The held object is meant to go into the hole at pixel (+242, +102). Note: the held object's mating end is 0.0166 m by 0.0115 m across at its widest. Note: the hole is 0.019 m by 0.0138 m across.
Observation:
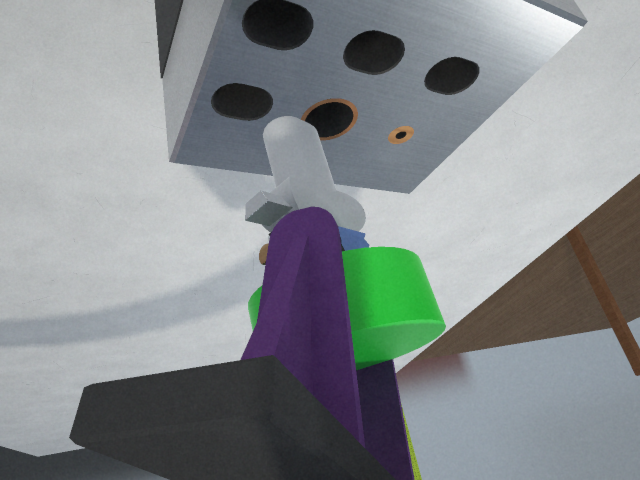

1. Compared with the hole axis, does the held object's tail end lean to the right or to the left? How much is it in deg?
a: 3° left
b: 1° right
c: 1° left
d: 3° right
d
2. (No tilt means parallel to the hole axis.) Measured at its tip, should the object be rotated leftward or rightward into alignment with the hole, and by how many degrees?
Rightward, 3°
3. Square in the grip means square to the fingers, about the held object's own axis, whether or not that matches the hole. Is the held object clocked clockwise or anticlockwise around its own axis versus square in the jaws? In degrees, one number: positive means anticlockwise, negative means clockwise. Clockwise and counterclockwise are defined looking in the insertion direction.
29
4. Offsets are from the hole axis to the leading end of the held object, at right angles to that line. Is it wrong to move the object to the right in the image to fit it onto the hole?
Yes
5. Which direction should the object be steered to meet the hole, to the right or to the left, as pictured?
It should be steered to the left.
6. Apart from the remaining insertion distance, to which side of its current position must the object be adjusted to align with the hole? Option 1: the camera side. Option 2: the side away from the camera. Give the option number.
2
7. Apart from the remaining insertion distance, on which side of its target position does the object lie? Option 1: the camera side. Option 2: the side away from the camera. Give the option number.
1
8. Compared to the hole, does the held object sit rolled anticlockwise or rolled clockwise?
Clockwise
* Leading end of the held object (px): [290, 133]
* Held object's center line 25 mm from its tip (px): [312, 209]
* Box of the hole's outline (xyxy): [212, 84, 271, 119]
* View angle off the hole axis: 46°
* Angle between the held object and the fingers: 19°
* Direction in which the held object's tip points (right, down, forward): [-0.25, -0.88, 0.41]
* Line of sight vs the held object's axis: 52°
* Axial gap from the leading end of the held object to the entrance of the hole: 25.3 mm
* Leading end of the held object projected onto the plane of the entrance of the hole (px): [275, 67]
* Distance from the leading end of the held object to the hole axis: 16.6 mm
